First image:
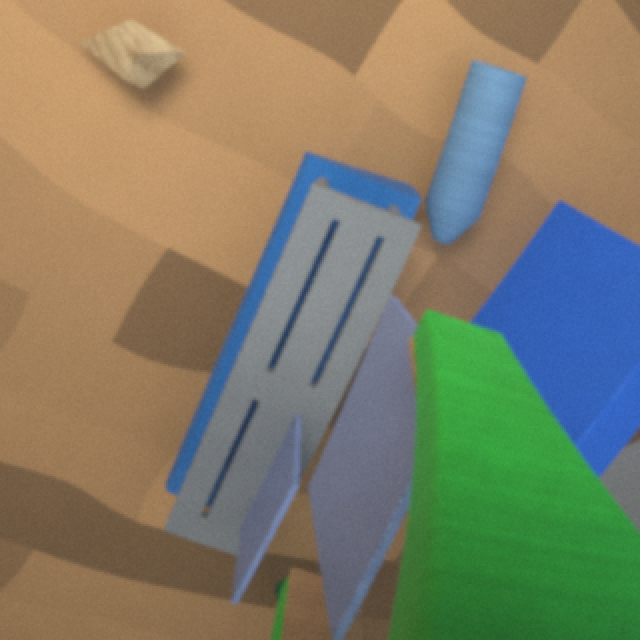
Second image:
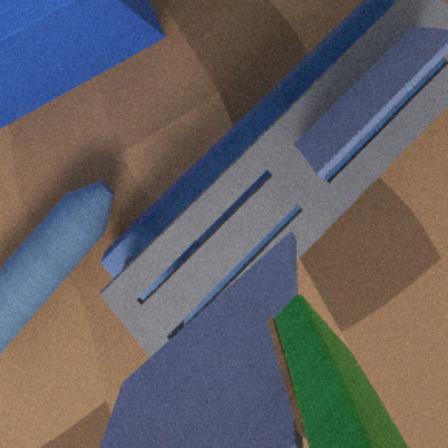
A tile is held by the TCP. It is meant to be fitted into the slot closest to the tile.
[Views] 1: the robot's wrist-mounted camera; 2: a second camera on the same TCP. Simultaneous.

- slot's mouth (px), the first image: (345, 315)
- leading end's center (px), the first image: (351, 395)
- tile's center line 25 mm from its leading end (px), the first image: (362, 429)
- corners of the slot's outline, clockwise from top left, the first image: (377, 235), (385, 238), (315, 388), (308, 385)
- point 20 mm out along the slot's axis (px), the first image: (347, 339)
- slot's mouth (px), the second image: (205, 236)
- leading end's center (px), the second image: (208, 309)
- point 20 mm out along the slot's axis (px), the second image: (206, 257)
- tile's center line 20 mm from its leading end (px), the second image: (199, 357)
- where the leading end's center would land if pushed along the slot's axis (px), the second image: (206, 236)
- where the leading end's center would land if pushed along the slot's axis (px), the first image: (345, 315)
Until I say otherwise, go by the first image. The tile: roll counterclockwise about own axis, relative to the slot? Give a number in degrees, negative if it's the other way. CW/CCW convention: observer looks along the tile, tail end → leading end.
0
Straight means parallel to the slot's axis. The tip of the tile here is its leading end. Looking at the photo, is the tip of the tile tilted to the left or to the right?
To the left.
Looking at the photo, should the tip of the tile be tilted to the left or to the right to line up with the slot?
To the right.
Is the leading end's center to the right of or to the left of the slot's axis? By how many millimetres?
left, 0.2 mm
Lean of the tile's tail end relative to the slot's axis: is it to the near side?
yes
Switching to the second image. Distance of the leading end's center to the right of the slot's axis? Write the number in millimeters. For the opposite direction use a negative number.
+0.2
